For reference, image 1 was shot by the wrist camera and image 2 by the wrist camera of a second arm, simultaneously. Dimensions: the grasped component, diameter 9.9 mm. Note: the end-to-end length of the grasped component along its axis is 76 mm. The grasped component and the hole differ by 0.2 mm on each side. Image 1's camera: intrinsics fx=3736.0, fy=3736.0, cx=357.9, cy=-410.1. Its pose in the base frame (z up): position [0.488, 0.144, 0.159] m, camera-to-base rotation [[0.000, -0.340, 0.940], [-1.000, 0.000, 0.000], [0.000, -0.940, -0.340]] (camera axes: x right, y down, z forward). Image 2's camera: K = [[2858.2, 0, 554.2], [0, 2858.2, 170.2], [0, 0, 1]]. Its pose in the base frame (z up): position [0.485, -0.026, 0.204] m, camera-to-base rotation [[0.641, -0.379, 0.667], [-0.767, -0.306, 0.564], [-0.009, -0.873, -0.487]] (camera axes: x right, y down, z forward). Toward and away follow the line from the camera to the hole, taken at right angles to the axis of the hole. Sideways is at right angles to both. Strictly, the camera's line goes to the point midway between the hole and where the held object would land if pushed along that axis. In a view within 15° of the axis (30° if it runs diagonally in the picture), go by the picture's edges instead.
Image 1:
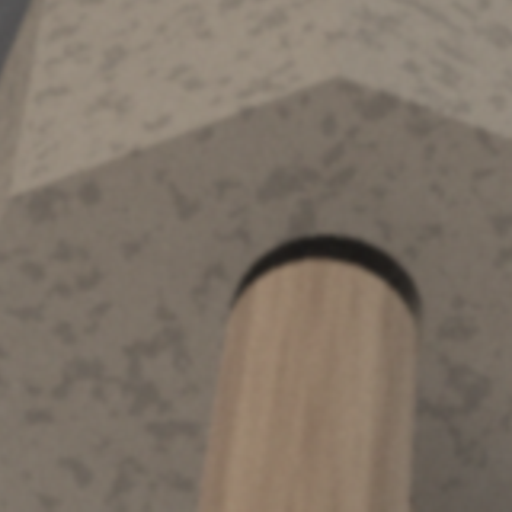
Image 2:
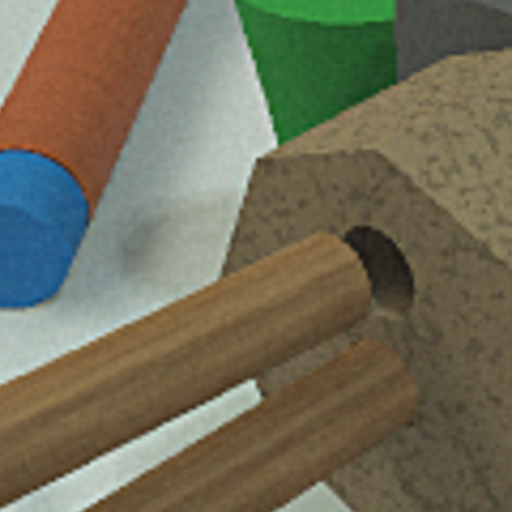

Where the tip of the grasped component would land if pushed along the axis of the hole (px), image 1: (323, 291)
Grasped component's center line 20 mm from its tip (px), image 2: (188, 353)
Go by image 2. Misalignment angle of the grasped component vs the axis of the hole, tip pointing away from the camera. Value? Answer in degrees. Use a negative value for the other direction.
-1
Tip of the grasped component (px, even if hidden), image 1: (322, 338)
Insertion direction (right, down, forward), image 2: [0.64, -0.38, 0.67]
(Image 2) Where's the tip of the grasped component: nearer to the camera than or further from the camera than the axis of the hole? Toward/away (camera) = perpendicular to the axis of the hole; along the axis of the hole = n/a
Nearer
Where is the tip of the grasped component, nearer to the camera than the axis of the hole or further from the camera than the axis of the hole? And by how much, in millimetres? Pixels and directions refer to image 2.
1.0 mm nearer
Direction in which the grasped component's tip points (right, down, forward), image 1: [0.05, -0.31, 0.95]
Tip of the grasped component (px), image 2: (342, 276)
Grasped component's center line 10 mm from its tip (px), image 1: (311, 440)
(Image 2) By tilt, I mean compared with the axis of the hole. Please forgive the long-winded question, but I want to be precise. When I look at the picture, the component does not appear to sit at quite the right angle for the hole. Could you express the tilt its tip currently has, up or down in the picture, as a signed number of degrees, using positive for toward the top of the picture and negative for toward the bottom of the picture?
-3°
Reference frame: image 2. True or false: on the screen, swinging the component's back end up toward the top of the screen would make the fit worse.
True
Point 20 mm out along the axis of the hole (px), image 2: (233, 357)
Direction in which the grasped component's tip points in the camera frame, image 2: [0.68, -0.34, 0.66]
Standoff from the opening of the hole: 4.7 mm
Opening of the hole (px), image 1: (326, 319)
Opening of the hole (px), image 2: (376, 272)
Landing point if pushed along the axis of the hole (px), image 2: (375, 257)
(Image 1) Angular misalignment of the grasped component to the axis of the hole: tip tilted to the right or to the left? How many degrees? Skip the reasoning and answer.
3° right
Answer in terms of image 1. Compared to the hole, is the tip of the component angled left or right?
Right.
